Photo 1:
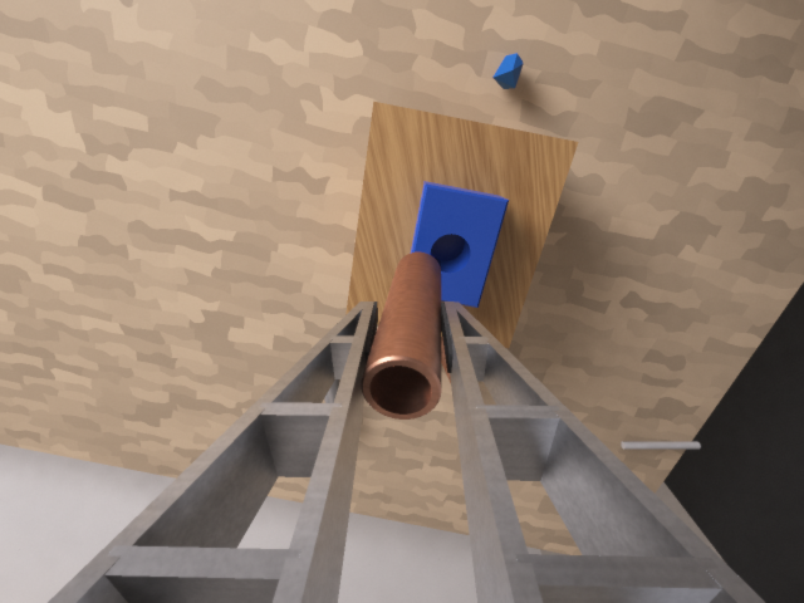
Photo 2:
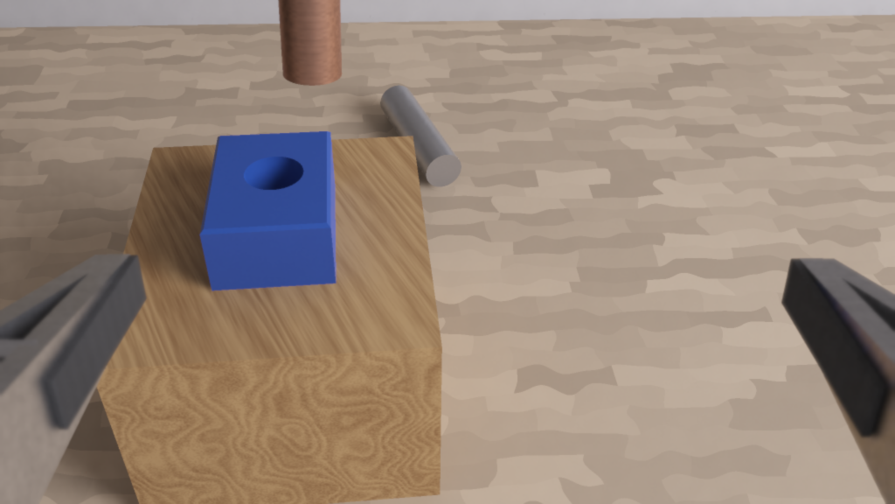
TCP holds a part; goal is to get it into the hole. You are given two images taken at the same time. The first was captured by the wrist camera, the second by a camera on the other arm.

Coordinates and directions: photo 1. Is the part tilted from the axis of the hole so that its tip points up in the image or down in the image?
up

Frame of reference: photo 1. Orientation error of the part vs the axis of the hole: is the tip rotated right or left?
right

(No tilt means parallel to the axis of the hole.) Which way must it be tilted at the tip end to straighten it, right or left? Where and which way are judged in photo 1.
left

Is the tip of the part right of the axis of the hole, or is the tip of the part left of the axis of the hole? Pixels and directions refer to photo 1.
left

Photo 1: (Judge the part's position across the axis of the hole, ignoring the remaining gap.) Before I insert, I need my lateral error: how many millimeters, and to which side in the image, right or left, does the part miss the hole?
17 mm, left

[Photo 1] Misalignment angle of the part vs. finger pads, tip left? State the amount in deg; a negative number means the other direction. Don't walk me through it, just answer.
-4.5
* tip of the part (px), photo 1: (418, 273)
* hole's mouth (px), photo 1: (450, 253)
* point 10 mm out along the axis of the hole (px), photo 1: (452, 258)
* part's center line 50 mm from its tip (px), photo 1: (409, 334)
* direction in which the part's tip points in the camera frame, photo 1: [0.10, -0.45, 0.89]
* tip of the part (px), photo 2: (312, 73)
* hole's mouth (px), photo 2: (273, 172)
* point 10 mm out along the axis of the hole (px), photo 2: (270, 149)
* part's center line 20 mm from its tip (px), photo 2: (310, 15)
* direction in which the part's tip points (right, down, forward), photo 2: [-0.05, 0.82, 0.57]
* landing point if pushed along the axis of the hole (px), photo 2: (321, 166)
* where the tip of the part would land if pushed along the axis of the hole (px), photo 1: (418, 252)

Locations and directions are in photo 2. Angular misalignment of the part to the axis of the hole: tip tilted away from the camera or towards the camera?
towards

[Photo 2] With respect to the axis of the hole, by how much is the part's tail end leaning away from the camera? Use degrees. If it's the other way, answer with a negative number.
4.9
